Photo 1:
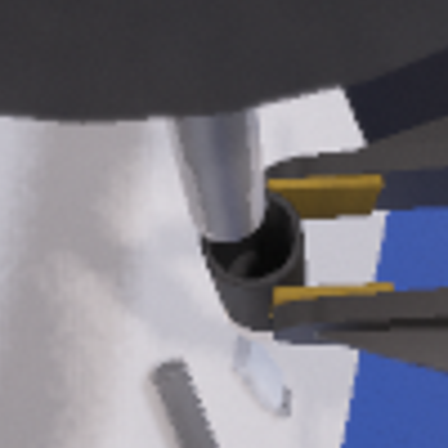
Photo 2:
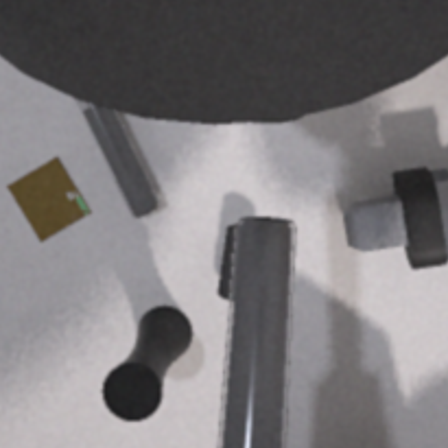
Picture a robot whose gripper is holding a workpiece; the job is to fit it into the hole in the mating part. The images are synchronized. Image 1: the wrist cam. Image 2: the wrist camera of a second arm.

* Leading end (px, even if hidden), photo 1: [227, 206]
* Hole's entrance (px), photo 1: [251, 236]
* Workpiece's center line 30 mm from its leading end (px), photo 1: [216, 140]
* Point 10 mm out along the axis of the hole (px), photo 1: [248, 221]
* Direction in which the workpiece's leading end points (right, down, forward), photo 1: [0.02, 0.45, 0.89]
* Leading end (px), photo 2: [266, 220]
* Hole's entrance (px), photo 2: [264, 111]
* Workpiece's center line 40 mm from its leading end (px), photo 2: [252, 433]
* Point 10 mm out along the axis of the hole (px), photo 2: [262, 154]
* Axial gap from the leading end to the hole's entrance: 2.39 cm
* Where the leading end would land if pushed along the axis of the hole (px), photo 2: [270, 115]
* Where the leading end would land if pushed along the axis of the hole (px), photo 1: [236, 243]
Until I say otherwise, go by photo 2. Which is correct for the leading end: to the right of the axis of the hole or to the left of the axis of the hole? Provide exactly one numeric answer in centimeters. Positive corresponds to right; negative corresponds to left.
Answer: 0.14
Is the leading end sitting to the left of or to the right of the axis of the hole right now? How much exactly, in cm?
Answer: Right, 0.14 cm
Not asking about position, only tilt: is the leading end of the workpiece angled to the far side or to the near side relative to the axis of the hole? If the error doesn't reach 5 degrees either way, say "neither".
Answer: neither
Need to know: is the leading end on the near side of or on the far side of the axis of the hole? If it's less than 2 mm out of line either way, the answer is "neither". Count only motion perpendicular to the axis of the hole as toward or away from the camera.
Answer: Far side
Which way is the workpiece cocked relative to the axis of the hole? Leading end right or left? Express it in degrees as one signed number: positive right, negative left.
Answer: 2
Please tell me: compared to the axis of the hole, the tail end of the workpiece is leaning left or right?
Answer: Left
